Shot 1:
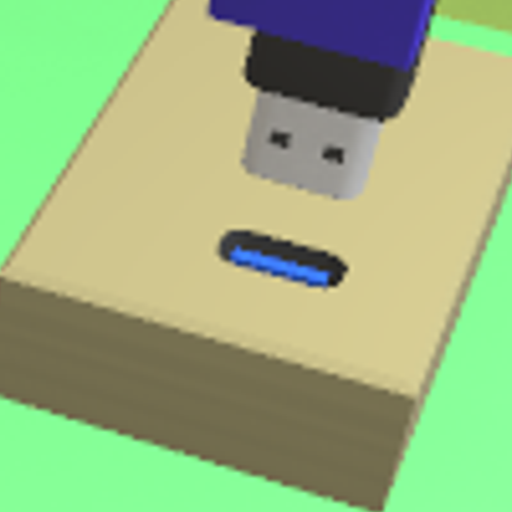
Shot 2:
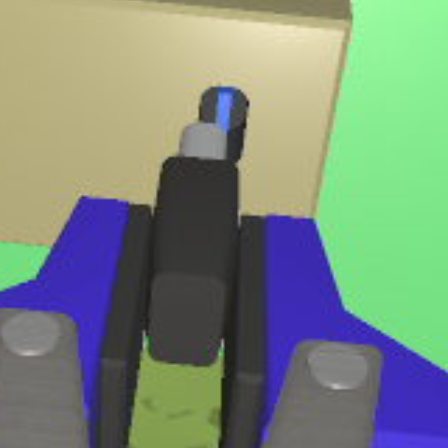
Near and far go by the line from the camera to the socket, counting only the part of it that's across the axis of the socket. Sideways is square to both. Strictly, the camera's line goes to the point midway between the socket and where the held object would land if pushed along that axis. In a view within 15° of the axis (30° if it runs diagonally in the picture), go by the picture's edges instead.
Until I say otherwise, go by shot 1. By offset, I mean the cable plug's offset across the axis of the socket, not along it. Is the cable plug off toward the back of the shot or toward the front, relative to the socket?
Toward the back
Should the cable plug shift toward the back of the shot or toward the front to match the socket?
Toward the front
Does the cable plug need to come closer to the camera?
Yes.
